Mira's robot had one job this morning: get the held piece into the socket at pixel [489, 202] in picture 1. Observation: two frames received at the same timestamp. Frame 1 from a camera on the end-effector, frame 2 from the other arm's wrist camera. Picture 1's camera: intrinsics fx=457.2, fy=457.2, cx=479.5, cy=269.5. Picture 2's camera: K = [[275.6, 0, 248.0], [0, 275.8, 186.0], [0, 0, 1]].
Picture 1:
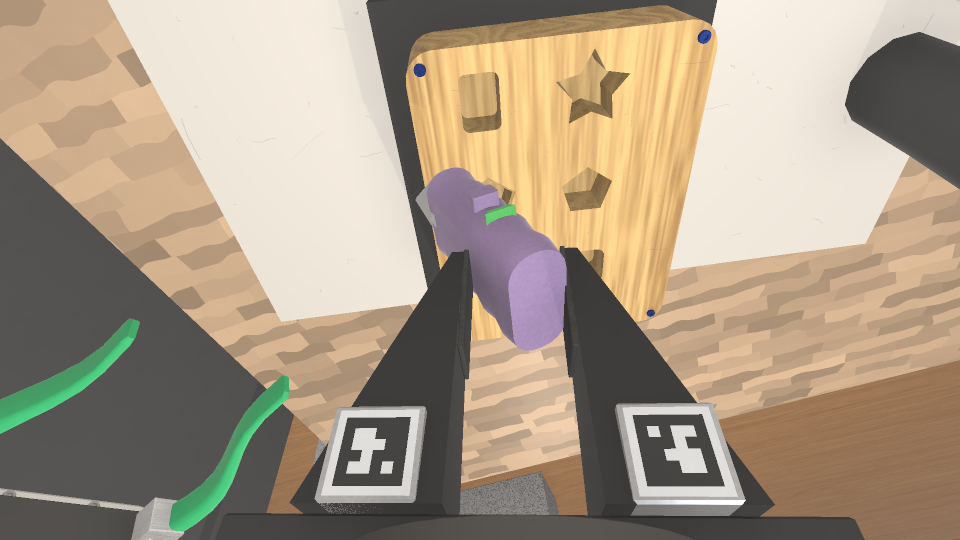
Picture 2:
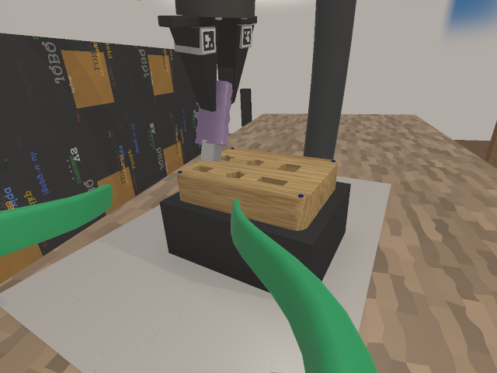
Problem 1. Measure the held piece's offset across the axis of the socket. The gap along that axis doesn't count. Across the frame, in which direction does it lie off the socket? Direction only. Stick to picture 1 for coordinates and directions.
left
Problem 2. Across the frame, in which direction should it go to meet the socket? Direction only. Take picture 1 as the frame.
right
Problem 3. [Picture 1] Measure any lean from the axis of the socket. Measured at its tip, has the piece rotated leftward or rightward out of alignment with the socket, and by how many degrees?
Leftward, 21°
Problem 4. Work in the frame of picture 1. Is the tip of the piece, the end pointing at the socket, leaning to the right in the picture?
No
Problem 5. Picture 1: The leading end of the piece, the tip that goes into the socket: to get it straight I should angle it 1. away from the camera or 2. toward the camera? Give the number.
2
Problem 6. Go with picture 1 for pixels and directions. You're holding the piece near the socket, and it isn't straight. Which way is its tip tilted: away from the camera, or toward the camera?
away
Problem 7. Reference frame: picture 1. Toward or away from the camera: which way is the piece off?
Toward the camera
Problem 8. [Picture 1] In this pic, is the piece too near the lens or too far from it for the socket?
Too near
